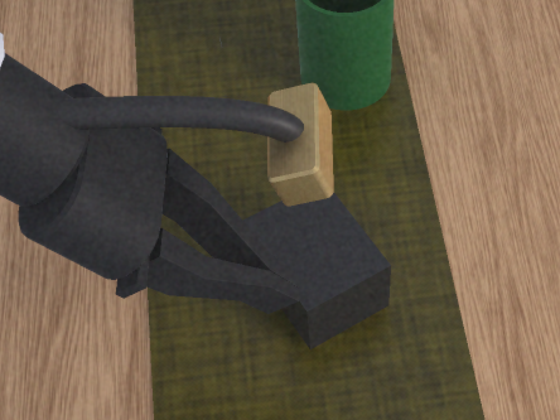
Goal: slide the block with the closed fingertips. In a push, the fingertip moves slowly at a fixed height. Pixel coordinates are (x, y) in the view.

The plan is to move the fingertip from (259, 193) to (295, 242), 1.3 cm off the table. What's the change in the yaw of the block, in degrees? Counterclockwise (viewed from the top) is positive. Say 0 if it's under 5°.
0
